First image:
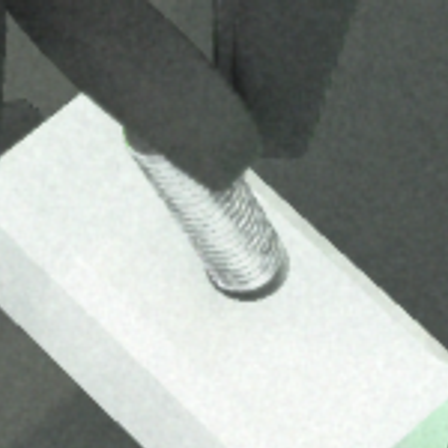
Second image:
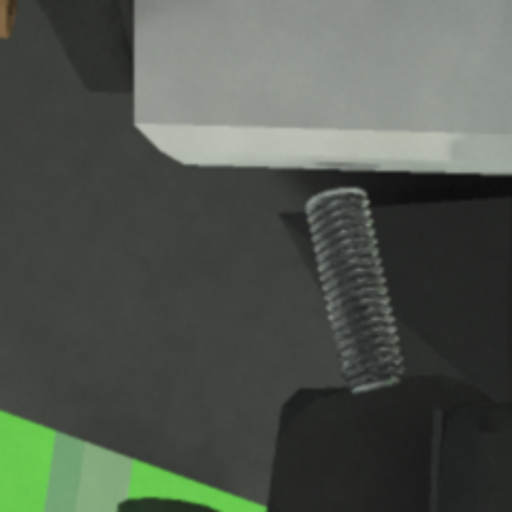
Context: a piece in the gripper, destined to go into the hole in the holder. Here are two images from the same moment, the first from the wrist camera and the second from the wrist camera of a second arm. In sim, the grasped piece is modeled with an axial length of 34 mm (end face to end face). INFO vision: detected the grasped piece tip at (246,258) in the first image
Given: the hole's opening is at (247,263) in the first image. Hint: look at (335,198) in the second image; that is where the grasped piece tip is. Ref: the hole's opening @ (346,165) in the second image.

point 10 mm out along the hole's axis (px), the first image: (255,192)
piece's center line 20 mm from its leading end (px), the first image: (156,113)
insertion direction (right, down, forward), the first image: [0.02, 0.31, 0.95]
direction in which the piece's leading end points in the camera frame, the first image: [0.37, 0.29, 0.88]
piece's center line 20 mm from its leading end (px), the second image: (379,403)
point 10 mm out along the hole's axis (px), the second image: (342,272)
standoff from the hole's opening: 3.2 mm
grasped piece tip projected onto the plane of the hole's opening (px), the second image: (336,163)
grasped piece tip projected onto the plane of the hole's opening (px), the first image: (244,279)

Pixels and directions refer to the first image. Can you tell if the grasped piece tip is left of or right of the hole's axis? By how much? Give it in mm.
0.1 mm left

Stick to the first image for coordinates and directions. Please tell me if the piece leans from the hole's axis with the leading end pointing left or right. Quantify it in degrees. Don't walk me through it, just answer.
20.7° right

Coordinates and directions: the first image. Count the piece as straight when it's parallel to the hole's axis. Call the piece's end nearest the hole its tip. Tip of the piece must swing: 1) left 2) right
1

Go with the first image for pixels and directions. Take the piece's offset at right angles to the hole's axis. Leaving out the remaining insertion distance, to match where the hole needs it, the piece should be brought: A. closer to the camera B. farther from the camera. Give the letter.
B

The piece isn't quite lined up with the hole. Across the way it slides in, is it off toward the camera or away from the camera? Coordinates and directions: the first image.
toward

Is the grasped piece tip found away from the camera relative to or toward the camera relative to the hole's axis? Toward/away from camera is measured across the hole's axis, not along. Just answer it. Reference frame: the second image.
toward

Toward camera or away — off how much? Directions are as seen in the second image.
1.1 mm toward the camera.

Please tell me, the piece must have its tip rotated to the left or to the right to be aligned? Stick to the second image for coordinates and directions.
To the right.

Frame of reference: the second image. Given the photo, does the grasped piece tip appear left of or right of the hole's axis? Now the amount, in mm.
0.9 mm left
